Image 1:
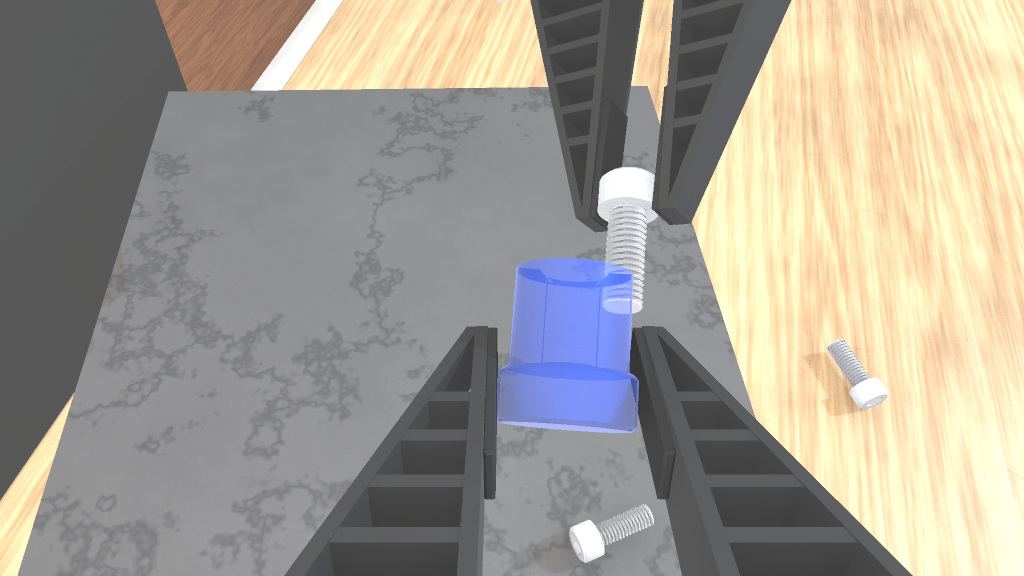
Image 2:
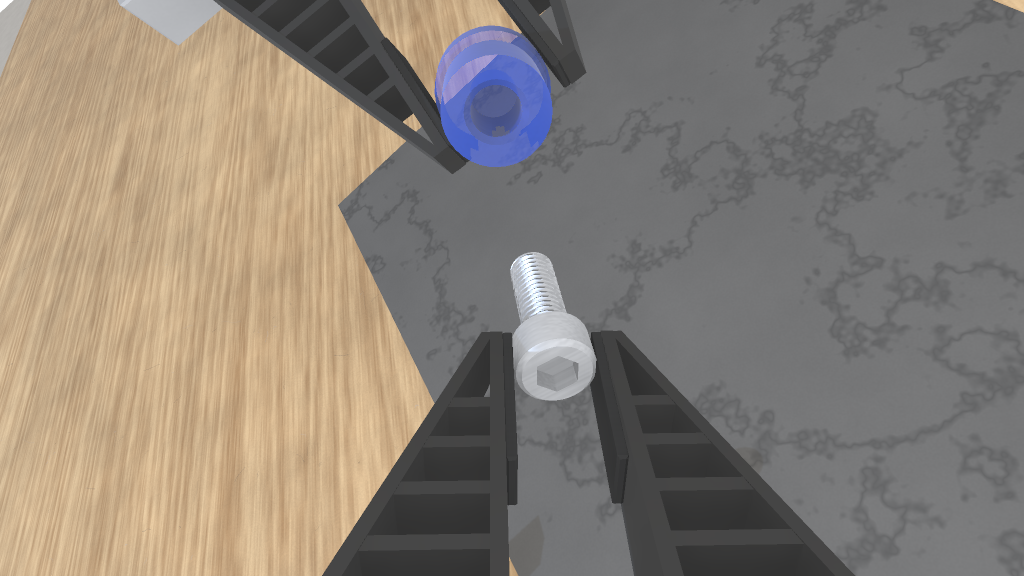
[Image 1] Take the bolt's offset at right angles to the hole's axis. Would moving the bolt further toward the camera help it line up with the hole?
Yes
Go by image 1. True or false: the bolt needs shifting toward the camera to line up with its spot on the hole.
True
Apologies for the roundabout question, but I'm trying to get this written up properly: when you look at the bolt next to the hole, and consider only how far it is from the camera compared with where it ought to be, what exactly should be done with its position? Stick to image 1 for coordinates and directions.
Move it closer to the camera
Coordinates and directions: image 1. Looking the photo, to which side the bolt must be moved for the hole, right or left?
Left
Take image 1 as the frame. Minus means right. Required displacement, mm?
8.5 mm
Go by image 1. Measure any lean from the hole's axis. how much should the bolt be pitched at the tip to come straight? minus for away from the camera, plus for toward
-9°
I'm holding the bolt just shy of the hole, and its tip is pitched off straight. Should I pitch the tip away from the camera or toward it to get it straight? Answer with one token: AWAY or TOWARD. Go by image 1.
AWAY
